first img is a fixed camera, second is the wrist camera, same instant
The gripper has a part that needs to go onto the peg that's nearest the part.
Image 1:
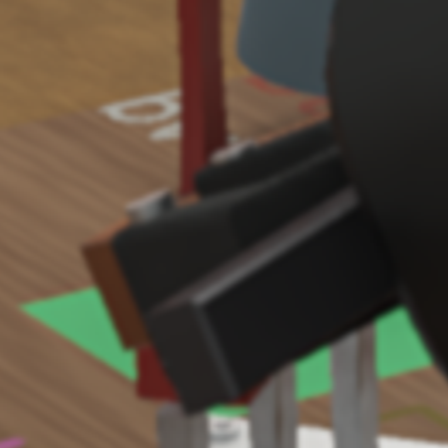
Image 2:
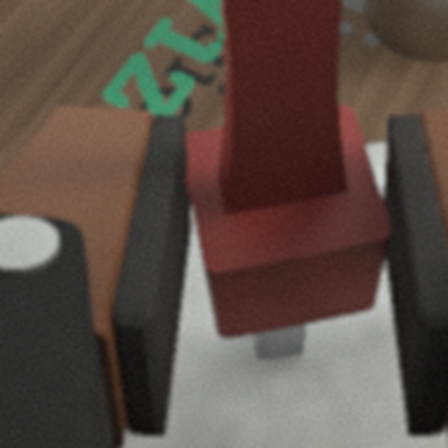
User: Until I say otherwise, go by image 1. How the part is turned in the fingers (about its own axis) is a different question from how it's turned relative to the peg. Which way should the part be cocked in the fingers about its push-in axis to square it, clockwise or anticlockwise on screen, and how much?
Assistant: clockwise, 12°

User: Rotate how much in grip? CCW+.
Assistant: -12°

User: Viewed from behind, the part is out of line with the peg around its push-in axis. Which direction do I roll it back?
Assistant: Clockwise

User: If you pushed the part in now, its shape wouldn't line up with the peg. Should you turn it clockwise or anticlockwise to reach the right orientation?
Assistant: Turn it clockwise.

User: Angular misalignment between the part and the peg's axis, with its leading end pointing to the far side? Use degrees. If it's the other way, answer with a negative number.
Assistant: 0

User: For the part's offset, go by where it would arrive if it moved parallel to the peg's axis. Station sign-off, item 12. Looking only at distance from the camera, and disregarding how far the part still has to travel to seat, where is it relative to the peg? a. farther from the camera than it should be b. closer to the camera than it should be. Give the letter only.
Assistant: b

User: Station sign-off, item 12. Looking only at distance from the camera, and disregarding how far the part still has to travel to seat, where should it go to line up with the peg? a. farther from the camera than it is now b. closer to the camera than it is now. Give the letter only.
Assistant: a
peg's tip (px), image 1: [182, 405]
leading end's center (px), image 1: [212, 380]
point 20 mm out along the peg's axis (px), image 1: [175, 216]
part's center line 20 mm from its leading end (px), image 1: [205, 190]
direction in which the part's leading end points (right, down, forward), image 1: [0.01, 0.96, 0.29]
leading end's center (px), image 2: [283, 265]
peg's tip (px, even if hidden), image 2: [276, 246]
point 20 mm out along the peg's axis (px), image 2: [274, 138]
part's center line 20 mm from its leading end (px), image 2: [282, 156]
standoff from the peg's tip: 3.1 mm
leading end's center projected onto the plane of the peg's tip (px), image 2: [283, 278]
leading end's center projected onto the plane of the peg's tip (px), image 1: [213, 408]

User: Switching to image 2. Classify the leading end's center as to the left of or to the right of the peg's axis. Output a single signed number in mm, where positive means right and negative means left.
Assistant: +0.6
